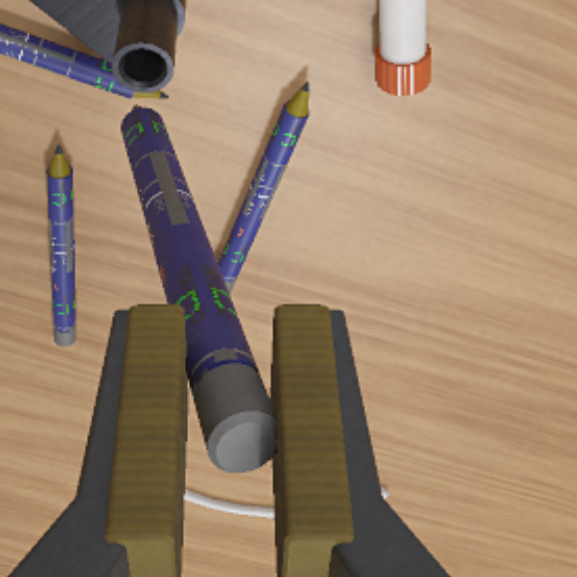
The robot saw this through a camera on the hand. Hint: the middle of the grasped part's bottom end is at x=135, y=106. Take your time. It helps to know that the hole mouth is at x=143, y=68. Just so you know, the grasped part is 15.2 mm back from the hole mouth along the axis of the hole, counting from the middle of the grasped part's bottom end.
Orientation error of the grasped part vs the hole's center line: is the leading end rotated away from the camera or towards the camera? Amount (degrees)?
18 degrees away
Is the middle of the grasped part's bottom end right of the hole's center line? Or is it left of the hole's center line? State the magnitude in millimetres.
0.7 mm left
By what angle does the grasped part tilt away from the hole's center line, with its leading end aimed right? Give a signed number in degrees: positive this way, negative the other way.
-10
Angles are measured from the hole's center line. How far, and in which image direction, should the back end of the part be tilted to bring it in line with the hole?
10° to the left
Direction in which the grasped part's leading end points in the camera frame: [-0.22, -0.35, 0.91]
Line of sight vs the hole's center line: 37 degrees
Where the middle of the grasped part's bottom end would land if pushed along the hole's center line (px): x=140, y=70
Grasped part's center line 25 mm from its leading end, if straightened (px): x=126, y=174
